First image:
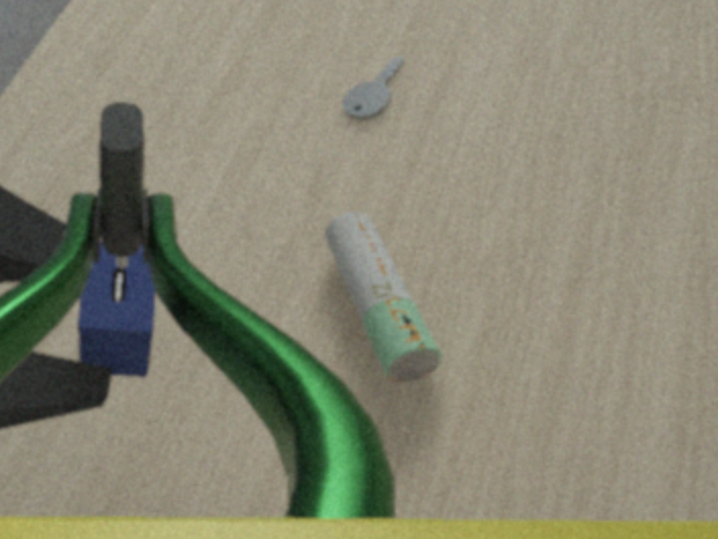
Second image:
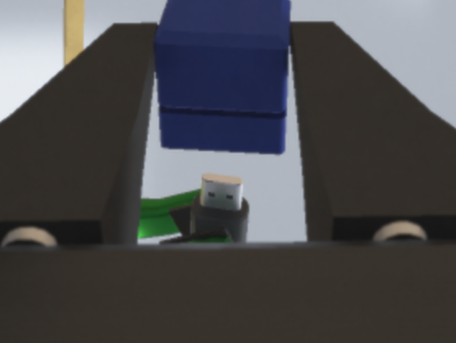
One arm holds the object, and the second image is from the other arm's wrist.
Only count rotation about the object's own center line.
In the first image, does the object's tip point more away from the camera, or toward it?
away
